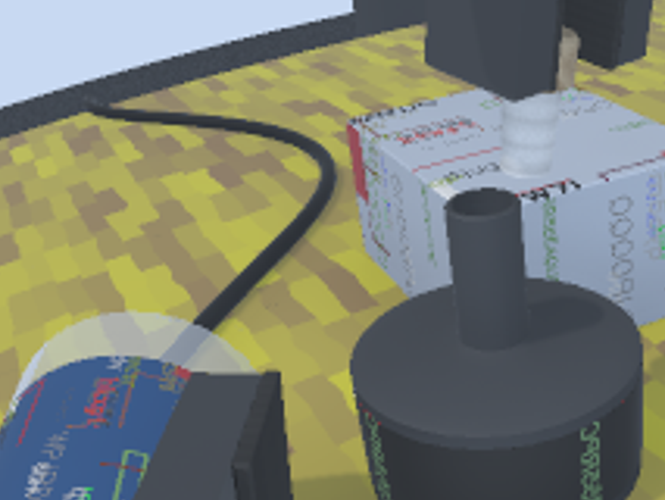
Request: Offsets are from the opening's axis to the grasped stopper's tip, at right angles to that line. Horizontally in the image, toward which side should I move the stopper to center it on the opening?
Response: The left.
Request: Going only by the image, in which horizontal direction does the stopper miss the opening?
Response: Rightward
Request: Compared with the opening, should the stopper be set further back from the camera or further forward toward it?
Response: Further forward
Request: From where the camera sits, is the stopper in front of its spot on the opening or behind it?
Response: behind
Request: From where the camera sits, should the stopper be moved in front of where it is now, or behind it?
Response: in front
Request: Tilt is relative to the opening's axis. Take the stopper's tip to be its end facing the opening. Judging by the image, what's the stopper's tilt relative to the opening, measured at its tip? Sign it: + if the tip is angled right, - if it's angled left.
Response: -9°
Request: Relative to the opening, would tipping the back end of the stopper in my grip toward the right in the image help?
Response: No
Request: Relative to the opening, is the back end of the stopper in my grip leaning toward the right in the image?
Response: Yes
